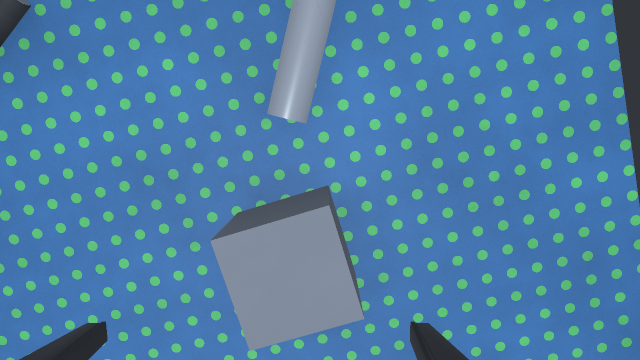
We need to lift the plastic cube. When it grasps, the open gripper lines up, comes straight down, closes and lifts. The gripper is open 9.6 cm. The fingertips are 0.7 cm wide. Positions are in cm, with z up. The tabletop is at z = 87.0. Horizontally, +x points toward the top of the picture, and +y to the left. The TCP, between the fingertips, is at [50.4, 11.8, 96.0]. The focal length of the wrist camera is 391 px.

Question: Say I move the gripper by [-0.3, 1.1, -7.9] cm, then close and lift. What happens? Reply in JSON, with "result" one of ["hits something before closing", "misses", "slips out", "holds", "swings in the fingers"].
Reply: {"result": "holds"}

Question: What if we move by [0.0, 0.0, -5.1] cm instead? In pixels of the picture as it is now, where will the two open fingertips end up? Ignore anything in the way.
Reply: [170, 271] and [385, 270]

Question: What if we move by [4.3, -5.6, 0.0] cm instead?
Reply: [282, 196] and [605, 195]

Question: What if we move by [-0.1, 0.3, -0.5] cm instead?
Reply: [107, 326] and [397, 326]
